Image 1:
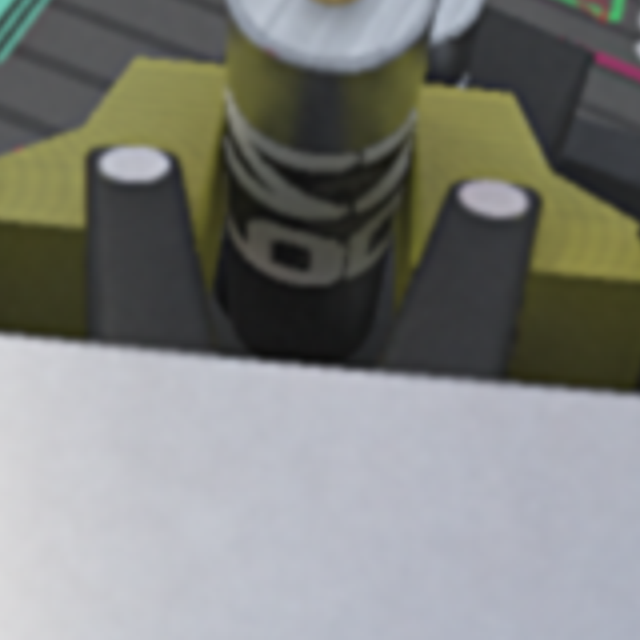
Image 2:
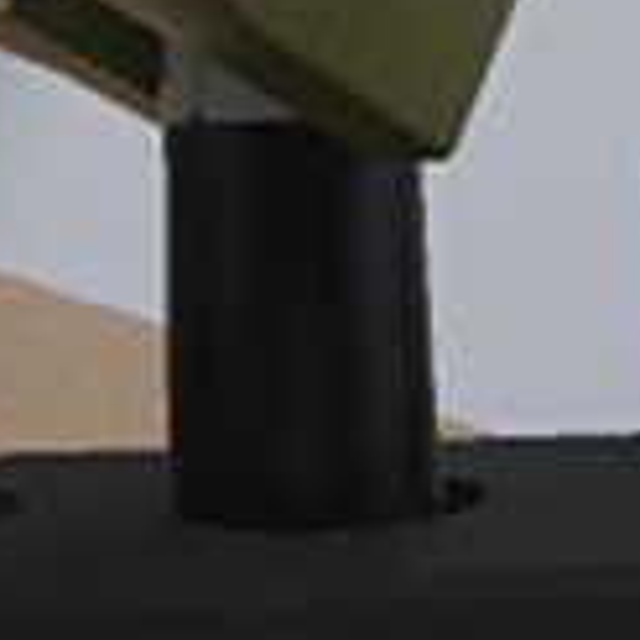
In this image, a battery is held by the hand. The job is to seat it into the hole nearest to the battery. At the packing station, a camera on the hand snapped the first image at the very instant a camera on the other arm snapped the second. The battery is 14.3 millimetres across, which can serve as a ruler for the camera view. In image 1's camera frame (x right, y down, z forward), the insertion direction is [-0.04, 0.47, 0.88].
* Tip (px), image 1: (302,305)
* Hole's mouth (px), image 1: (285,274)
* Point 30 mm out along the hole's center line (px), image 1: (294,102)
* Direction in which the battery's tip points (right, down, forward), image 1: [-0.05, 0.47, 0.88]
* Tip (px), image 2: (304,504)
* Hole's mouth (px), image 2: (348,495)
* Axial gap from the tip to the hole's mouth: 0 mm
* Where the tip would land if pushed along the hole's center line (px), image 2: (304,509)
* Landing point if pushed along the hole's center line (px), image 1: (301,306)
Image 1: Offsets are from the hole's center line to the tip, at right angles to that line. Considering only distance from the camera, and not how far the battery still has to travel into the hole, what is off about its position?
It is too close to the camera
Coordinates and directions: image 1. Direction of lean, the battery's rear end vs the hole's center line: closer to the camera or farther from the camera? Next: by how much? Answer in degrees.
0.0°
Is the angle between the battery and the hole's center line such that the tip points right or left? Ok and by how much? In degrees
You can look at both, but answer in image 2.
Left, 0.2°
